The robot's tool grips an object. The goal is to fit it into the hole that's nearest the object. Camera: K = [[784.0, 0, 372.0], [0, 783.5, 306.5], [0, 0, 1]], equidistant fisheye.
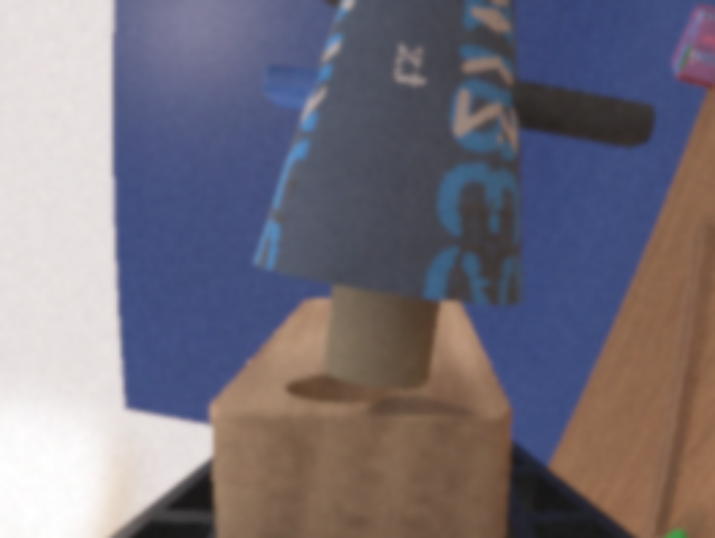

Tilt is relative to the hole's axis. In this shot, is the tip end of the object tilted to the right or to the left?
It's tilted to the left.
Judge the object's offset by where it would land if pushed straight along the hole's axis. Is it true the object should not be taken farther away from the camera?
No
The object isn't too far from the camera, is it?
No, it isn't.
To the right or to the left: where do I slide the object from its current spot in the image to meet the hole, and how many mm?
To the left, 3.0 mm
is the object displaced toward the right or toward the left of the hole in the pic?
toward the right
